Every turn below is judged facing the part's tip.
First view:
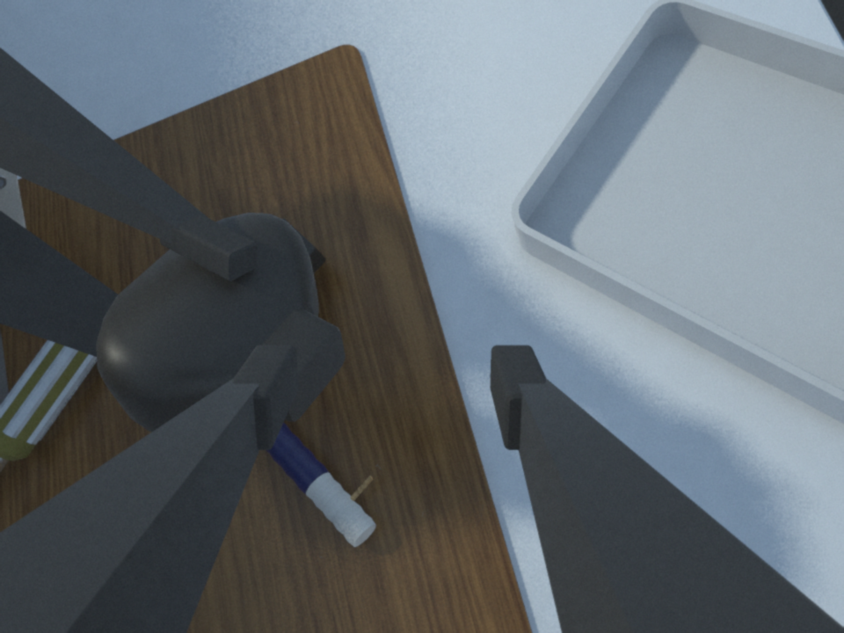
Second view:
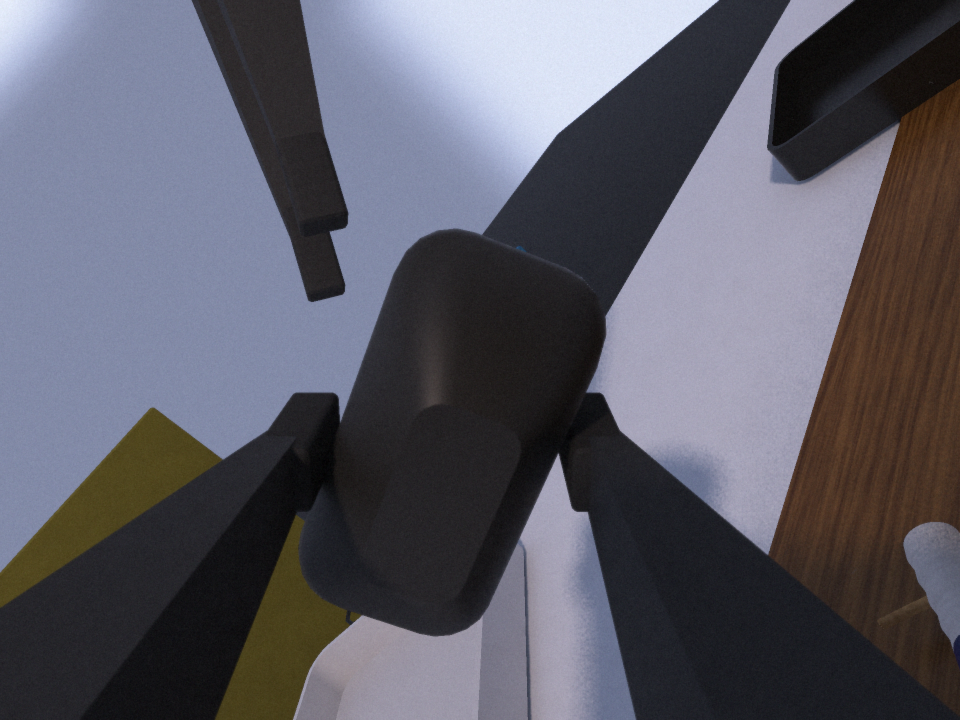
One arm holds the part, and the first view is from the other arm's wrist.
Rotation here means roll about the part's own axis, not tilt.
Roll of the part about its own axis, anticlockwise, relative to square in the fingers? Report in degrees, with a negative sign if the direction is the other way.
21
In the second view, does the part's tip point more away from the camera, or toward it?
Away
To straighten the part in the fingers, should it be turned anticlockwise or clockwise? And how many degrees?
Clockwise, 21°
